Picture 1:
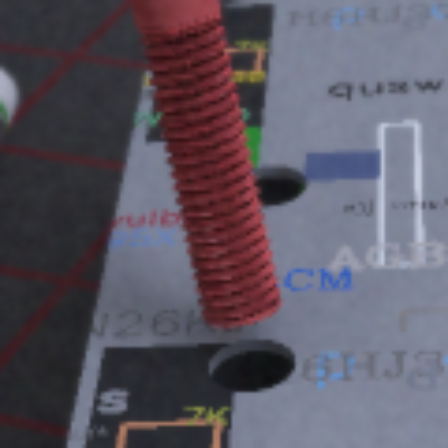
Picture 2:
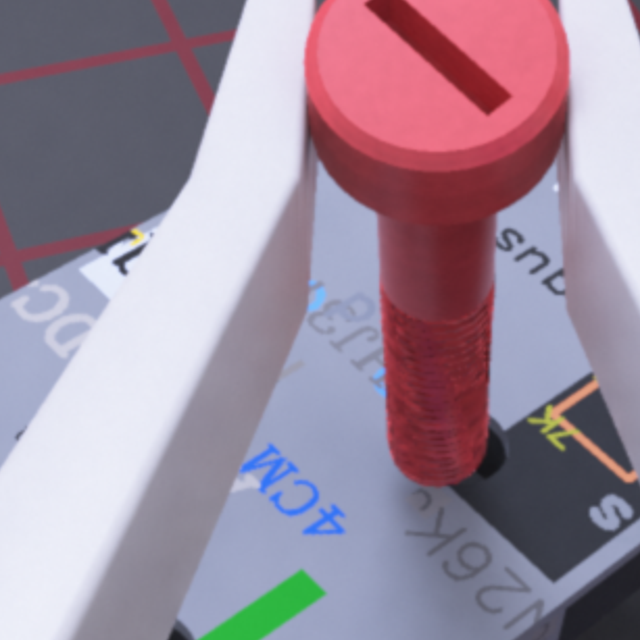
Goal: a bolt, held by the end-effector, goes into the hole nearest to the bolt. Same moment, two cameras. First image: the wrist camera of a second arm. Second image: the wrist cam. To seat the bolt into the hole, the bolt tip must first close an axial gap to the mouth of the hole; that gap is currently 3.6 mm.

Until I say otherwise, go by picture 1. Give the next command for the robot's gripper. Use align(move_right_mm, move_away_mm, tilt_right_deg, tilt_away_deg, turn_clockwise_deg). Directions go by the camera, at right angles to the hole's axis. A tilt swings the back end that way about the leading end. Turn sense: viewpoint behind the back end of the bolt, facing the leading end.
align(0.3, -3.6, 5, -16, 0)
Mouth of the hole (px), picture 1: (252, 364)
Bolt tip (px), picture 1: (242, 312)
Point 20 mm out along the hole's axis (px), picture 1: (231, 186)
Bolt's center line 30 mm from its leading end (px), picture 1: (175, 6)
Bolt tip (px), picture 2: (437, 442)
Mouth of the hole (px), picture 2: (457, 443)
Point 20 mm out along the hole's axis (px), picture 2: (486, 275)
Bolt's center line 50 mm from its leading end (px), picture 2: (437, 101)
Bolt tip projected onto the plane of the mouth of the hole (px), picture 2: (432, 470)
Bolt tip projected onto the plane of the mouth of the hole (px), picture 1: (246, 342)

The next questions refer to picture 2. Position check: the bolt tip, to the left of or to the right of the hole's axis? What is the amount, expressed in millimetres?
Left, 1.6 mm

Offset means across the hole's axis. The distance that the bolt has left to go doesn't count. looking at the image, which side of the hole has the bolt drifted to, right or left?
left

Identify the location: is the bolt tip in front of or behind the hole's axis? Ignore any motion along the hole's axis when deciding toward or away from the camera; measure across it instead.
In front

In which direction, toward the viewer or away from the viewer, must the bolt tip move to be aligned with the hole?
Away
